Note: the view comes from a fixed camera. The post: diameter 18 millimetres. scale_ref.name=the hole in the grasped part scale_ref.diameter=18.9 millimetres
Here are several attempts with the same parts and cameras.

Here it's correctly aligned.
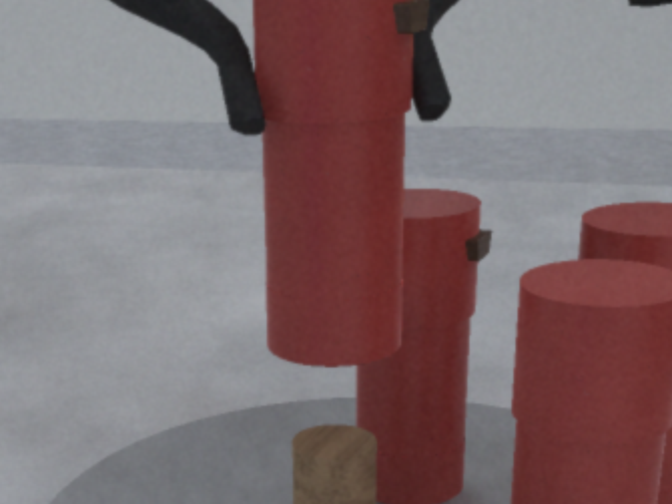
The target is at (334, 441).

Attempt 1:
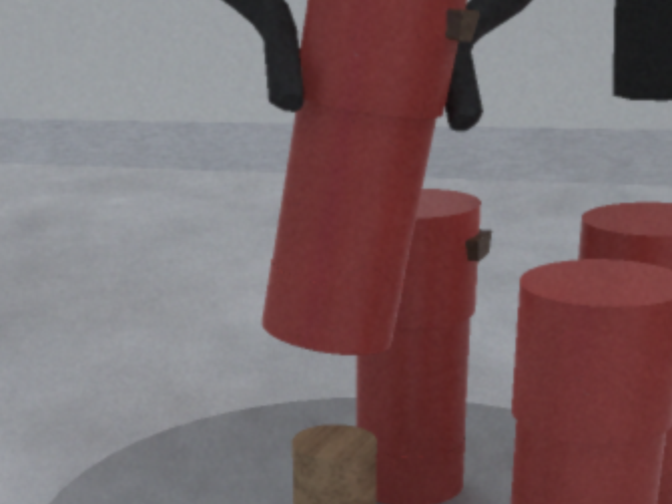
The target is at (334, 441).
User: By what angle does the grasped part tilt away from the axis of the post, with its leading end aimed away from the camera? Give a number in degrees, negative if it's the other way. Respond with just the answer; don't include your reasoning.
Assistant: -2

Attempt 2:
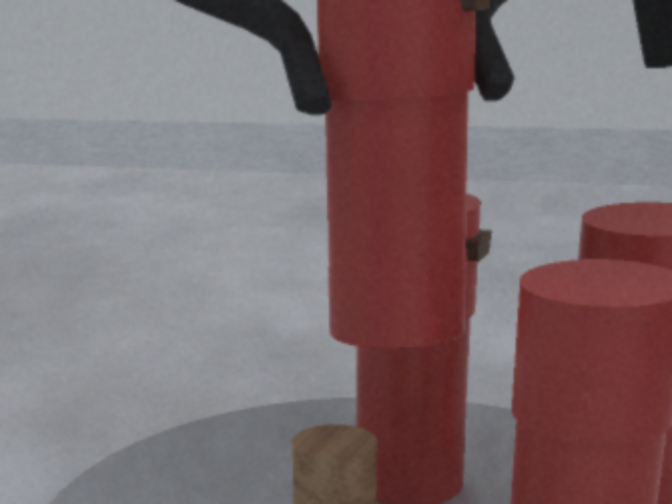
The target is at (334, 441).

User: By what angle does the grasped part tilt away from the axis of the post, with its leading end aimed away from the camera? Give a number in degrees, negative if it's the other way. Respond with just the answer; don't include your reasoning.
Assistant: -4

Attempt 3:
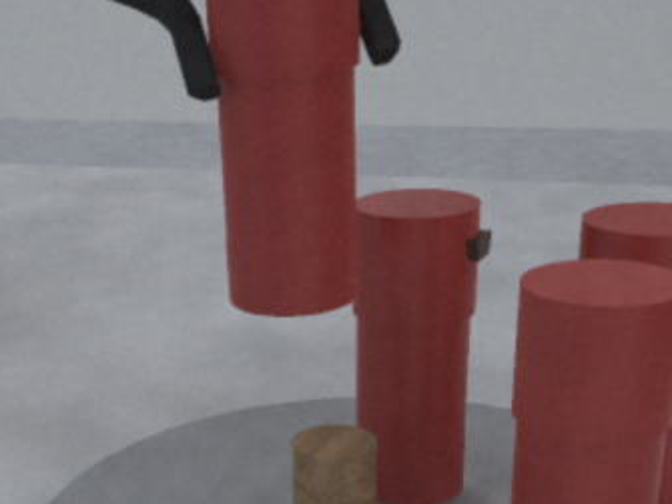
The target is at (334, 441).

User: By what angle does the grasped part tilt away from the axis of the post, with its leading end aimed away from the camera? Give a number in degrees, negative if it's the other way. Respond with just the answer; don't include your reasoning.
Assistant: 1

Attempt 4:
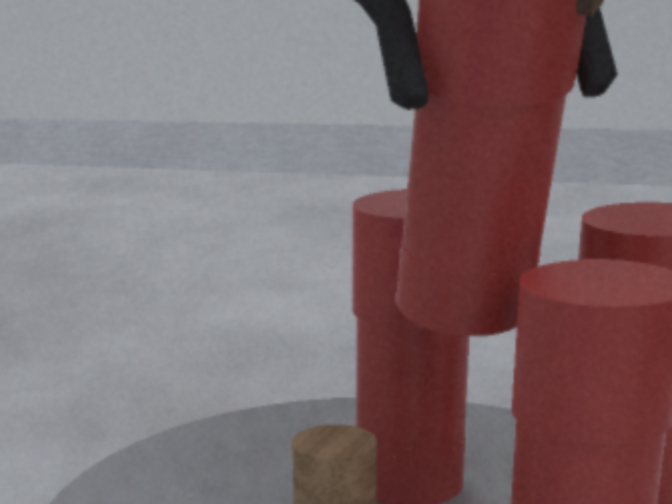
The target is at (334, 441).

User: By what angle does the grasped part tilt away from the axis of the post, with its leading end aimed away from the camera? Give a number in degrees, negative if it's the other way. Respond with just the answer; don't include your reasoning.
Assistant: 10

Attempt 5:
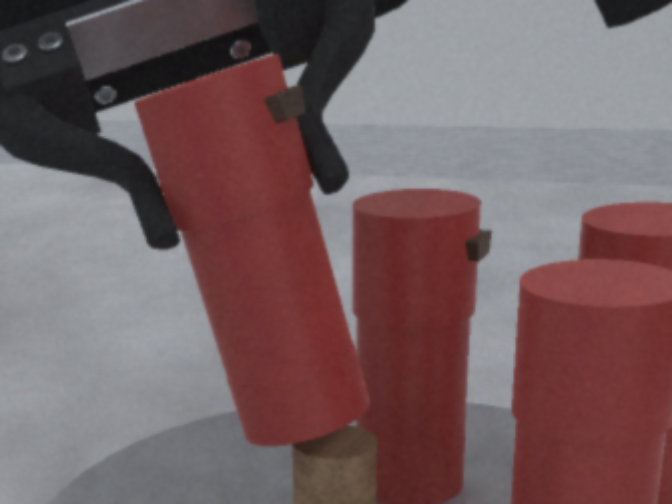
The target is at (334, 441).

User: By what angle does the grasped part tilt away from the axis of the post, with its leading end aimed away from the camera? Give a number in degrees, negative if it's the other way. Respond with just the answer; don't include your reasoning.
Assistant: -5

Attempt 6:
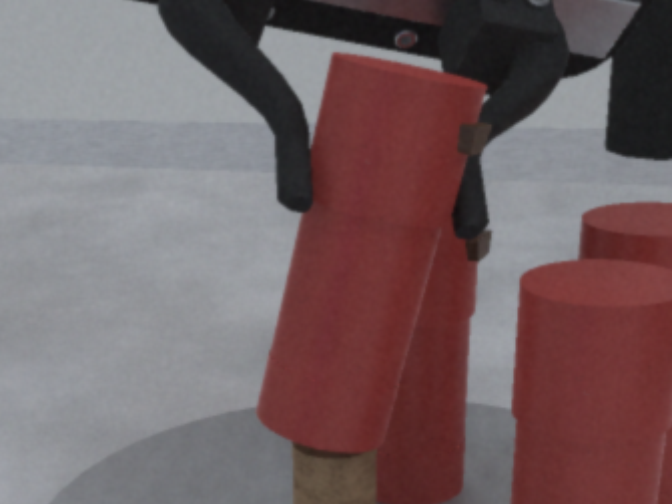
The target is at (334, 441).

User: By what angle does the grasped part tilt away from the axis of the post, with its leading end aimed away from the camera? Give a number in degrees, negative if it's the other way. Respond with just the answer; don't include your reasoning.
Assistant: -3

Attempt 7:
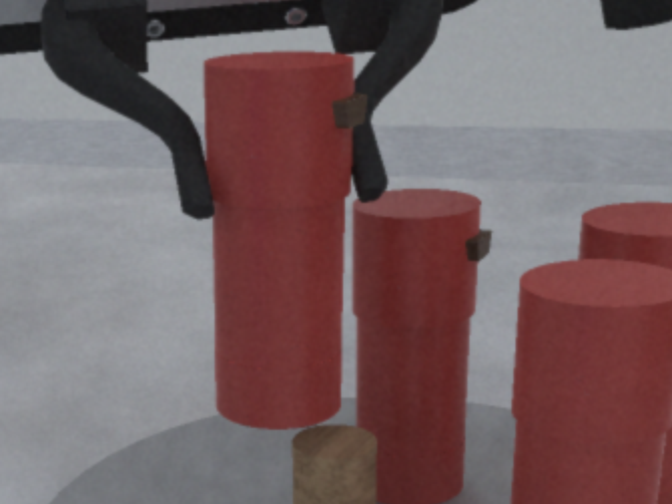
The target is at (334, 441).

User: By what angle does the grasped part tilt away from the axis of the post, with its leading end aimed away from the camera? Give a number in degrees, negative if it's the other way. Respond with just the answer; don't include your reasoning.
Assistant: 0
